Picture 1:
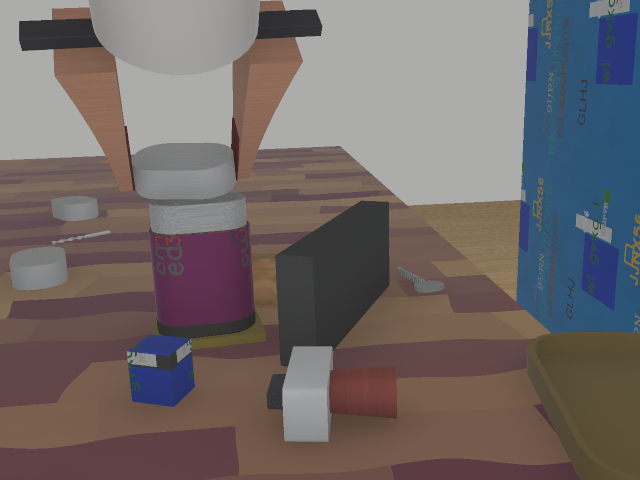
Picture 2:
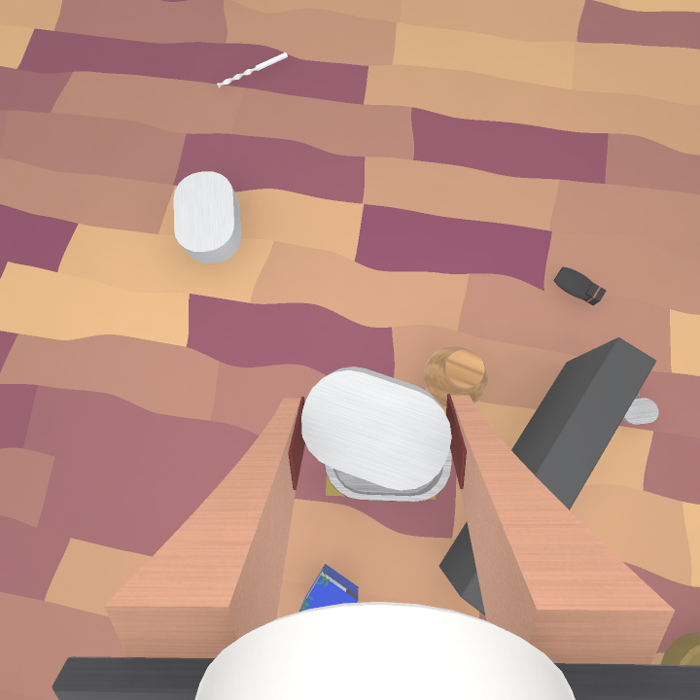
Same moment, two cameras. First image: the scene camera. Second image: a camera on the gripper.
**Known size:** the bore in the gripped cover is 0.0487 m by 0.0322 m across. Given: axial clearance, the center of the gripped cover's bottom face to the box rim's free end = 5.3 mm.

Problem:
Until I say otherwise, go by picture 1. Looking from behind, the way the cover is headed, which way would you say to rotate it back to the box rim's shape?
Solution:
Counterclockwise.
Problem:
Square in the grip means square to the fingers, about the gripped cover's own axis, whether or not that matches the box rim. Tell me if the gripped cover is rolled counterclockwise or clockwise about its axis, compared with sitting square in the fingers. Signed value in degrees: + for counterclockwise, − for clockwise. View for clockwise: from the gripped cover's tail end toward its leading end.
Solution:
-20
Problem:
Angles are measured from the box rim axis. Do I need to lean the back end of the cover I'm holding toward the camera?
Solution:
No.
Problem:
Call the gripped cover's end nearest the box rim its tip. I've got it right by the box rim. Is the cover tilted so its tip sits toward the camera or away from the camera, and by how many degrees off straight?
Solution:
Tip away from the camera, 16°
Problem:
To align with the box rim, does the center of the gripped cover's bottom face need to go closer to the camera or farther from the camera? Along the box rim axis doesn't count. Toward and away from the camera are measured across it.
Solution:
Closer
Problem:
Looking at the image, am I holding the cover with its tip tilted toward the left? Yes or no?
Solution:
No
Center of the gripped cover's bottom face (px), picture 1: (186, 184)
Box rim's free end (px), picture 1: (197, 198)
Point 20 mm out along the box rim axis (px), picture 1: (194, 158)
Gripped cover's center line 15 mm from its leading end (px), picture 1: (182, 158)
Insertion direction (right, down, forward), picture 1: [0.03, 0.97, 0.25]
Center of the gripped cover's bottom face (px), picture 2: (377, 420)
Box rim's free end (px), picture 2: (387, 457)
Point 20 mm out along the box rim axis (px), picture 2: (390, 457)
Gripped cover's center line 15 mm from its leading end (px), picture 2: (374, 429)
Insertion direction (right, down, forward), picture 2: [0.03, 0.23, 0.97]
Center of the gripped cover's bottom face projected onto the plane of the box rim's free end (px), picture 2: (376, 422)
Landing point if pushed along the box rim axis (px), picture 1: (187, 194)
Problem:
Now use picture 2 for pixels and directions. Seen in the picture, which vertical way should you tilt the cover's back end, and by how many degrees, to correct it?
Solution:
Up, 16°
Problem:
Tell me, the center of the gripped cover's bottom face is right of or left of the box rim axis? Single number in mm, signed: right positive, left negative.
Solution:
-4.0
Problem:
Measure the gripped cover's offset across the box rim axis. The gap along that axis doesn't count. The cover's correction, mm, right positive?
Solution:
4.0 mm
